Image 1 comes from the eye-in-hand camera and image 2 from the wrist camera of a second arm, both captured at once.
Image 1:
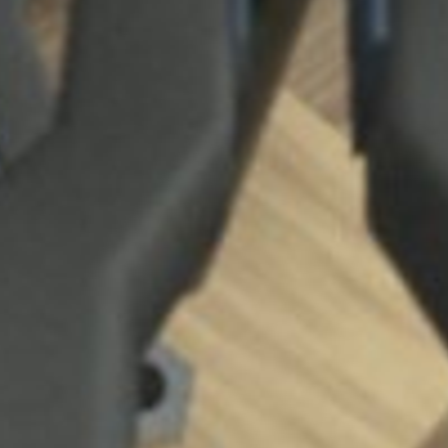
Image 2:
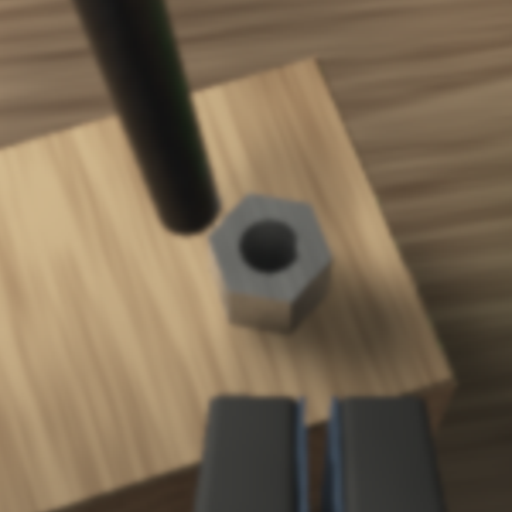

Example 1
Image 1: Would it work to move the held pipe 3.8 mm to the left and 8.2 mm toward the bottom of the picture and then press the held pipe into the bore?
No. Tilt the held pipe's upper end 4° to the left and 3° toward the bottom of the picture, pivoting on its leading end. Then make that move, and slide it straight in.
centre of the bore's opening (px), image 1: [138, 386]
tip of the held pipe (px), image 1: [179, 271]
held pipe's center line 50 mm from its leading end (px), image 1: [253, 53]
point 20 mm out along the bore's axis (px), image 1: [141, 341]
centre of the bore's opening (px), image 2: [269, 246]
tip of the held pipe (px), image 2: [188, 206]
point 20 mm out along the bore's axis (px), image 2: [268, 148]
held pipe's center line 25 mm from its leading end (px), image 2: [133, 41]
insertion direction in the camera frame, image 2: [0.00, 0.35, 0.94]
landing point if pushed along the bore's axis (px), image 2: [200, 290]
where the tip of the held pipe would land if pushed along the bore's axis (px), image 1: [173, 318]
